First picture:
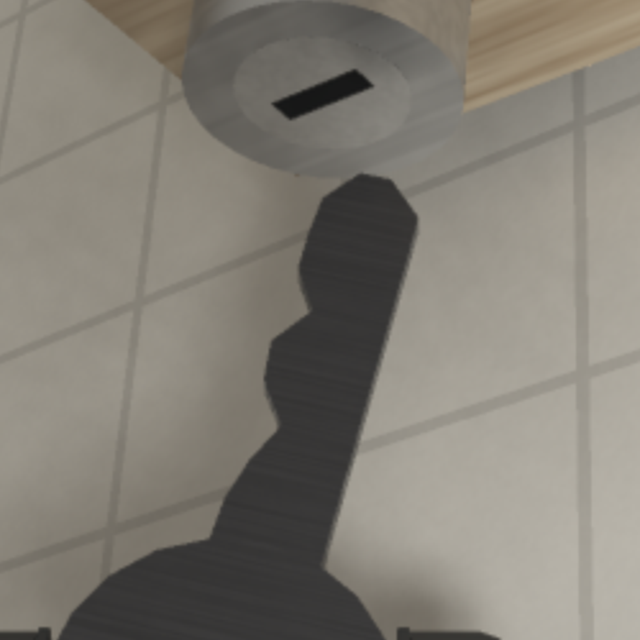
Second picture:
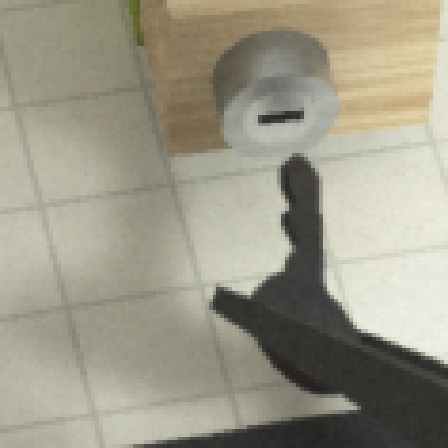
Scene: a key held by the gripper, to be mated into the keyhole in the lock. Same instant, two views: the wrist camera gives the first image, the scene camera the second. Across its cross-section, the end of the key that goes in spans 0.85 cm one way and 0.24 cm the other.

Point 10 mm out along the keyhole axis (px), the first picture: (310, 195)
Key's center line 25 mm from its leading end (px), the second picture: (302, 253)
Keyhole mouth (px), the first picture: (322, 94)
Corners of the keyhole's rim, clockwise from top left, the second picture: (258, 114), (303, 109), (302, 119), (257, 124)
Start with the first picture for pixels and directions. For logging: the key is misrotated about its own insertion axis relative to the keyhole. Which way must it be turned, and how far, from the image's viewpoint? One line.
counterclockwise 37 degrees
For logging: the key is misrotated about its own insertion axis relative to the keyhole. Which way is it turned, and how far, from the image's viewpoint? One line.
clockwise 37 degrees
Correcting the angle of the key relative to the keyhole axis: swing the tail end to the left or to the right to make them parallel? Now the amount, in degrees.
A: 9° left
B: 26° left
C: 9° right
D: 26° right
C
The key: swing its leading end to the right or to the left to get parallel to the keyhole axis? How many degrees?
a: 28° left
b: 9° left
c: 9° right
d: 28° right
b
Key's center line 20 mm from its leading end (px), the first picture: (312, 398)
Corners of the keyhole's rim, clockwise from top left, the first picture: (269, 102), (355, 67), (376, 86), (290, 120)
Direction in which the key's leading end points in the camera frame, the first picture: [0.24, -0.86, 0.46]
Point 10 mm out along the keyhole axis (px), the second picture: (289, 156)
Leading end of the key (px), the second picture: (298, 159)
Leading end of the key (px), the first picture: (375, 184)
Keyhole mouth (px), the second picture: (280, 117)
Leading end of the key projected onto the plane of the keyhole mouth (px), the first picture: (382, 117)
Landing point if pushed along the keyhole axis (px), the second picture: (291, 133)
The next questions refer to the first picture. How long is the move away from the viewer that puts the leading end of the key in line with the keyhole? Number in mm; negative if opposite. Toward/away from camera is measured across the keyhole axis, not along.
-2
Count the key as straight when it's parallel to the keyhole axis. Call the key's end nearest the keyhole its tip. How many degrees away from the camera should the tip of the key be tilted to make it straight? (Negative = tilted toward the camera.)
3°
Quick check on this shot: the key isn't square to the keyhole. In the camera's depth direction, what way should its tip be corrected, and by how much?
Away from the camera, 3°
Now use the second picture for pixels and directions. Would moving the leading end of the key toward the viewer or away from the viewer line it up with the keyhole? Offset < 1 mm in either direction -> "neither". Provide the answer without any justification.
Toward
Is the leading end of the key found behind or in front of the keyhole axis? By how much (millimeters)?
Behind, 5 mm
